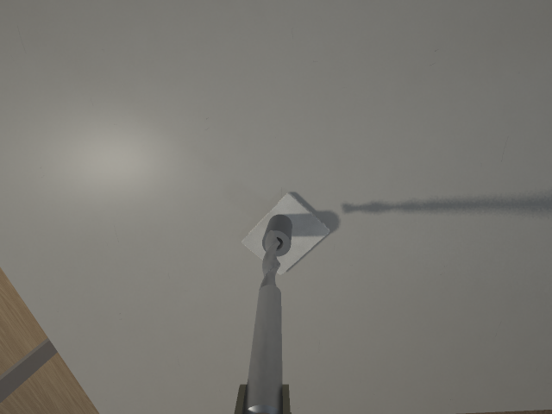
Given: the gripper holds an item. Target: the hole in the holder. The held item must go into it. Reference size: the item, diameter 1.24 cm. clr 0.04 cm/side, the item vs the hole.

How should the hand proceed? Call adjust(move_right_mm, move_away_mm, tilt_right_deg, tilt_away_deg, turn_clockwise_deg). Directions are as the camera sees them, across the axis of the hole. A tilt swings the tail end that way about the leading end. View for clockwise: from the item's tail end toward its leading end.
adjust(4.4, 15.4, -5, 1, 0)
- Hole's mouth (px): (276,243)
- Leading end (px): (273,236)
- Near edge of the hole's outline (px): (277,237)
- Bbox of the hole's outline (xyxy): [269, 237, 283, 250]
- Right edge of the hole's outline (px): (283,245)
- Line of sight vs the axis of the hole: 28 degrees
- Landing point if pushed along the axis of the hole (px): (275,228)
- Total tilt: 5 degrees
